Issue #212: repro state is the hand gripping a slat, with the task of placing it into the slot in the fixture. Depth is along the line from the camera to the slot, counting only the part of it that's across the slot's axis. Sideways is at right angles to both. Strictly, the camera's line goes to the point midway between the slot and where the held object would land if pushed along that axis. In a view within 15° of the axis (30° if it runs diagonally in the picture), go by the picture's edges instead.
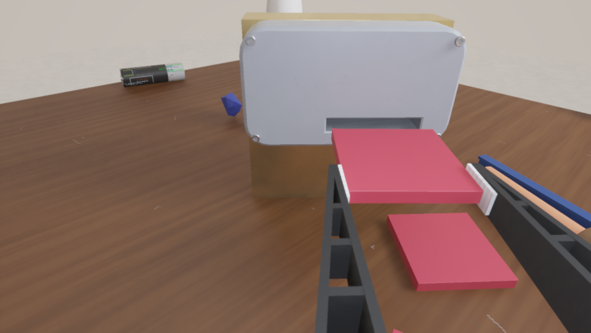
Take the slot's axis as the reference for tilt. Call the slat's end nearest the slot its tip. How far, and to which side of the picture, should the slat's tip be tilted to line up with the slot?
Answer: 2° to the left
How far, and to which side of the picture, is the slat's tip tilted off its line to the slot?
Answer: 2° to the right
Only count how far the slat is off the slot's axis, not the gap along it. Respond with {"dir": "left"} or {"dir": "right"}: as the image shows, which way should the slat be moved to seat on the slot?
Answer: {"dir": "left"}
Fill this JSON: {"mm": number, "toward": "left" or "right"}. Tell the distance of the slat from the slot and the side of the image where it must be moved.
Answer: {"mm": 1.1, "toward": "left"}
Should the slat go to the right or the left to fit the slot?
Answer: It should go to the left.
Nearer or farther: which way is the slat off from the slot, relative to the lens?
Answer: Nearer
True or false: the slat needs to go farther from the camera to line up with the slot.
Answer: True
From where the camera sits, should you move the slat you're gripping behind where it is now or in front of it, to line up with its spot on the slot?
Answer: Behind
